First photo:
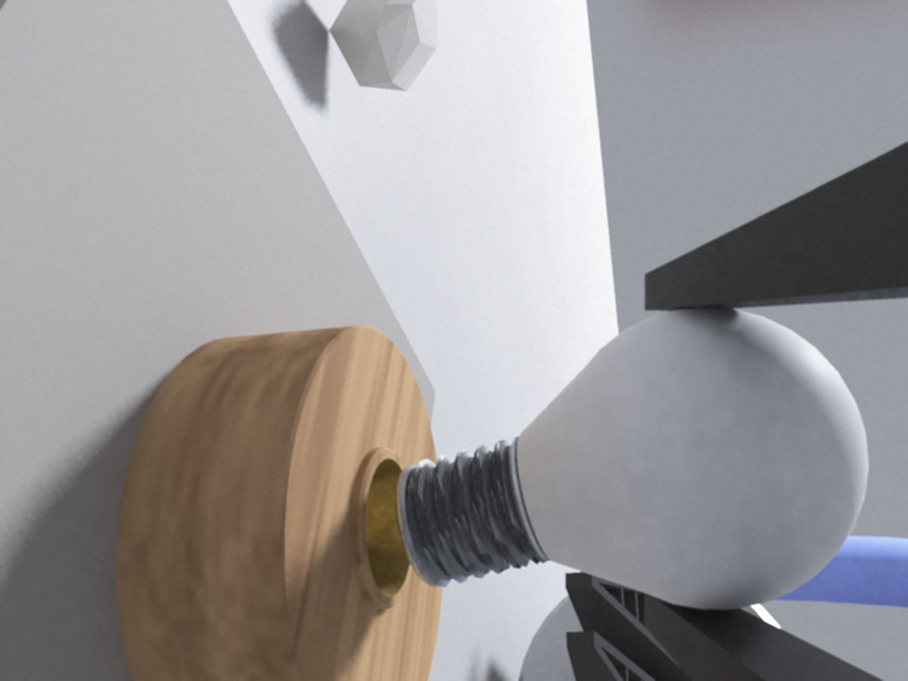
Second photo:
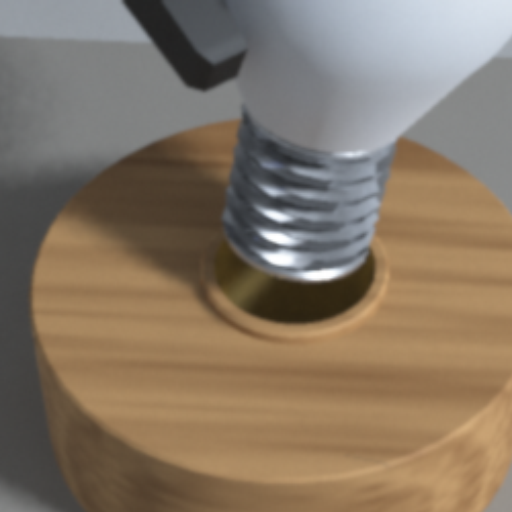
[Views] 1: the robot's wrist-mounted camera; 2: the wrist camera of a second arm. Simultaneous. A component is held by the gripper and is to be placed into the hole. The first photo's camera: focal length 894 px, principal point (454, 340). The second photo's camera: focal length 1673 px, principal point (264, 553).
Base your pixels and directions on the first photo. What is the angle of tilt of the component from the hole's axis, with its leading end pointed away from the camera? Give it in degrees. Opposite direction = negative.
3
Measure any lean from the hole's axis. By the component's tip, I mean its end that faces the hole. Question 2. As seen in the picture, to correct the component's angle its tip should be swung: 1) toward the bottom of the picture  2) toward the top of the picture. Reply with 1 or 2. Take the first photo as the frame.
2
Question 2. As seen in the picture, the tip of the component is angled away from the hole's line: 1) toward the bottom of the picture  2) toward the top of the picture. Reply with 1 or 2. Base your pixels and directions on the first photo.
1
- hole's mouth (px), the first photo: (390, 526)
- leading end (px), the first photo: (420, 525)
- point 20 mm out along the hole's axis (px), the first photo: (536, 522)
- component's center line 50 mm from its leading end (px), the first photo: (803, 430)
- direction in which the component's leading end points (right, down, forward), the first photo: [-0.92, 0.28, 0.28]
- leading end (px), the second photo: (295, 238)
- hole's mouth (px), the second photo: (294, 265)
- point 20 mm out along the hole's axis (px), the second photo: (296, 124)
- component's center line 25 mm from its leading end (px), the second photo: (339, 36)
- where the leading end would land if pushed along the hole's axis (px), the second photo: (294, 265)
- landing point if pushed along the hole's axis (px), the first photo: (390, 526)
